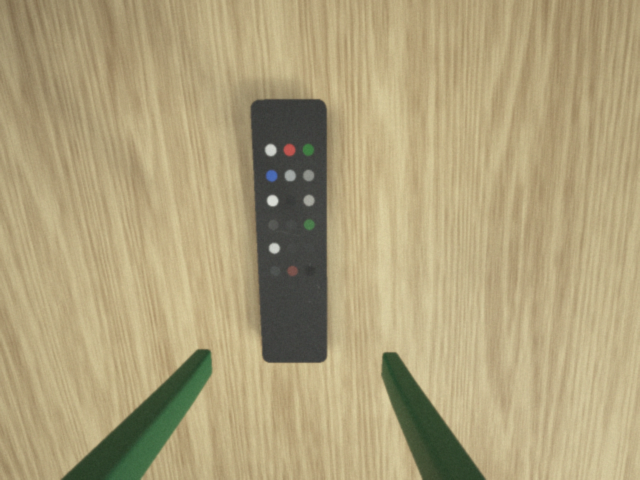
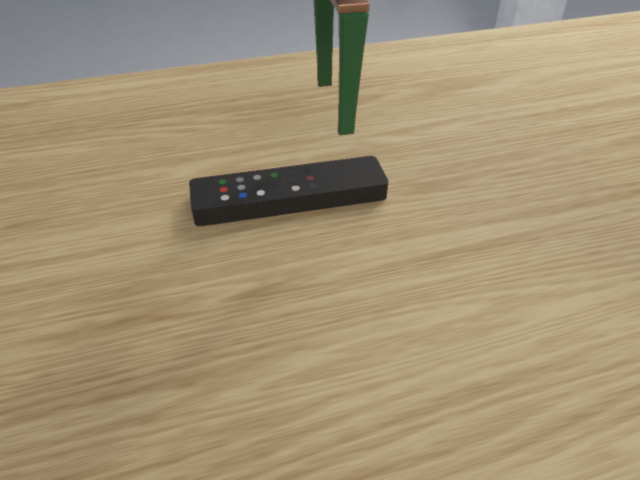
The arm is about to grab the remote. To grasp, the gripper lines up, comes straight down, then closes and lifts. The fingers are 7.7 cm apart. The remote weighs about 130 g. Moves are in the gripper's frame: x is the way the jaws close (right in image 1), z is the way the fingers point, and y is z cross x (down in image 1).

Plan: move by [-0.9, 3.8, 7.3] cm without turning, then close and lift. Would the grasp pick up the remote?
Yes.

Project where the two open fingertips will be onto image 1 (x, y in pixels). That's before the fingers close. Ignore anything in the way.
[243, 346] and [344, 348]

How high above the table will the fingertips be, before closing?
1.2 cm
